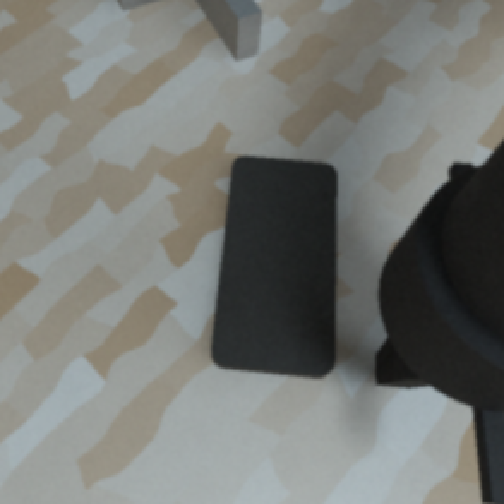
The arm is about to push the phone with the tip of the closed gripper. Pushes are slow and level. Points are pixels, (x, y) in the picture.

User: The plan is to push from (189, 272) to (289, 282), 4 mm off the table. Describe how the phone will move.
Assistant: It slides, and turns counterclockwise by about 20° (seen from above).
